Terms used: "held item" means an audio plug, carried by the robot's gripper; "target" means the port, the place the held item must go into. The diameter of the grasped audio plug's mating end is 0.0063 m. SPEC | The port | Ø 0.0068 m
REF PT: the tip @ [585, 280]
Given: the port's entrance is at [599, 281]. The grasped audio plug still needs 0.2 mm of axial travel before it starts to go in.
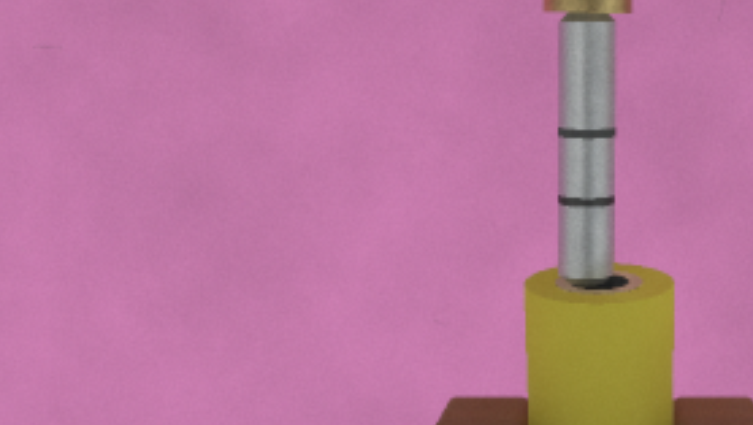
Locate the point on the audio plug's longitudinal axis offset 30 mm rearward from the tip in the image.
[587, 12]
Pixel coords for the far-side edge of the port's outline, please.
[598, 273]
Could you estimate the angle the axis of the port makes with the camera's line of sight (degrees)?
74.1°
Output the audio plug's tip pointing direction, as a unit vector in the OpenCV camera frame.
[-0.01, 0.97, 0.24]
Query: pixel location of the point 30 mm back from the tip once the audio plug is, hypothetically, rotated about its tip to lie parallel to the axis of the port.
[582, 12]
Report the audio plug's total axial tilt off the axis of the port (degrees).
1.8°
